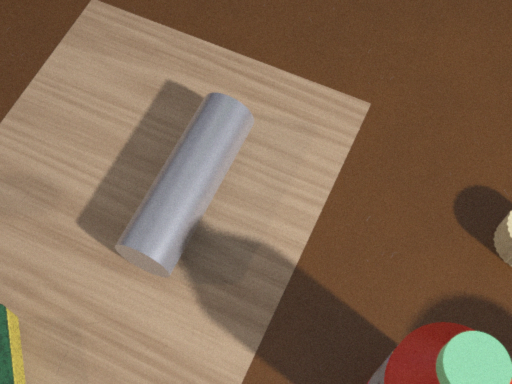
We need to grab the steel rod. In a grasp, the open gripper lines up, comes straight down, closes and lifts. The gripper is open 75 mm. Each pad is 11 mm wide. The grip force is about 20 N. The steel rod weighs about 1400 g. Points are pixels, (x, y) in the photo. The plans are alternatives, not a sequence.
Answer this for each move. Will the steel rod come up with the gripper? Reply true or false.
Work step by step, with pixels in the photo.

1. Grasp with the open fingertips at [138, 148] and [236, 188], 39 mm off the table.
Way in: clear.
The fingers overlap it by 2 mm from their tips.
They meet a corner or a slope.
That's too steep for friction to hold.
Answer: false

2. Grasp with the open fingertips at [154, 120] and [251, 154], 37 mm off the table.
Way in: clear.
The fingers overlap it by 5 mm from their tips.
They meet a corner or a slope.
That's too steep for friction to hold.
Answer: false
